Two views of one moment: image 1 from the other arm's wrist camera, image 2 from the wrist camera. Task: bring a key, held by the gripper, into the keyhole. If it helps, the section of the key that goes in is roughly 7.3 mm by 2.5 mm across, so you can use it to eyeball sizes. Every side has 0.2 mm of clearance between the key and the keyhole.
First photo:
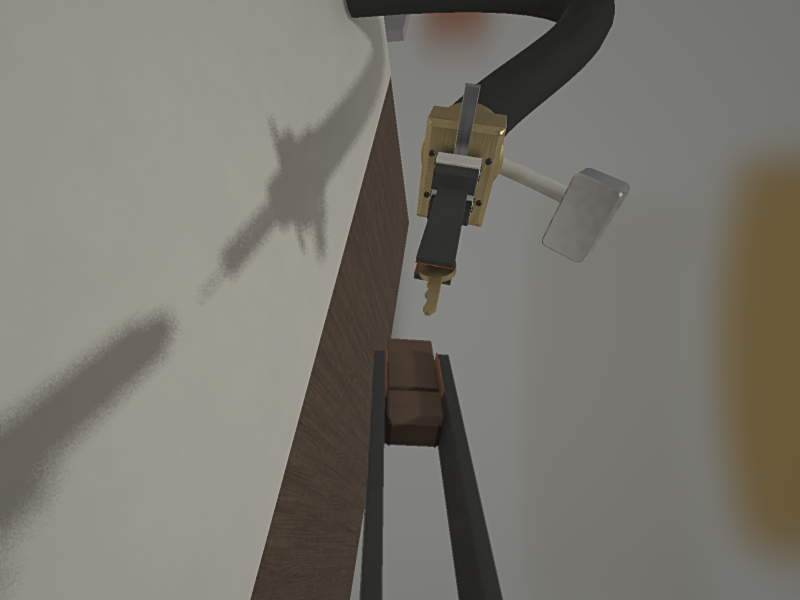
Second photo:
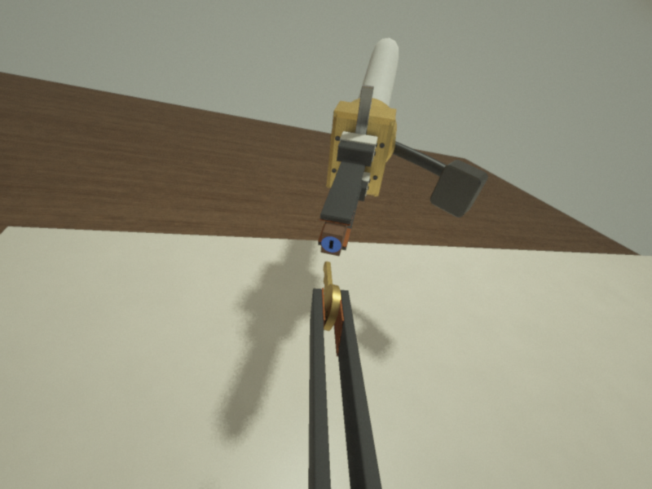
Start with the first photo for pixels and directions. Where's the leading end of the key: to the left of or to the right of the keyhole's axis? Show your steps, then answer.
Tip at [427, 313], keyhole at [407, 352]
Gap along the axis ≈ 29.2 mm
Pushed straight in, it lands at [433, 350]
Its miss has a component of 25.6 px right
Scale that way ≈ 2.42 px/mm
Offset = 25.6 / 2.42 = 10.6 mm
Answer: right
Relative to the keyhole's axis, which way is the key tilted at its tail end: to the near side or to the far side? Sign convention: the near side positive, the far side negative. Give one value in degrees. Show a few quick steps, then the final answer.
Tip at [427, 313]
30 mm back along its center line: [435, 276]
If it were straight, that would be at [422, 285]
The difference has a component of 8.6 px to the near side
At about 1.64 px/mm, that's 8.6 / 1.64 = 5.2 mm
Its tail end leans asin(5.2 / 30) = 10° that way, so its tip points to the far side
Answer: 10
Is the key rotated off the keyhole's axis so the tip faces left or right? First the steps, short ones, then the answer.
Tip at [427, 313]
30 mm back along its center line: [435, 276]
If it were straight, that would be at [422, 285]
The difference has a component of 14.2 px right
At about 1.84 px/mm, that's 14.2 / 1.84 = 7.7 mm
Its tail end leans asin(7.7 / 30) = 15° that way, so its tip points left
Answer: left
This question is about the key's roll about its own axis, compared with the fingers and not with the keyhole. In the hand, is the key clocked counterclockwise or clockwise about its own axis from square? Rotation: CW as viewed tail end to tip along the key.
clockwise
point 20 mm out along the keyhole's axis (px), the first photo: [405, 326]
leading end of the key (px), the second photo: [326, 263]
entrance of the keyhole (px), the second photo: [331, 244]
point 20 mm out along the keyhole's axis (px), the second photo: [324, 265]
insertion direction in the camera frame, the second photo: [0.22, -0.63, 0.74]
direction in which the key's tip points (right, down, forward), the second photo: [-0.03, -0.49, 0.87]
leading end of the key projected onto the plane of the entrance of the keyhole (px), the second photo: [335, 232]
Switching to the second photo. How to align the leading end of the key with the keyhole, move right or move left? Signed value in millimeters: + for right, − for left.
-0.5
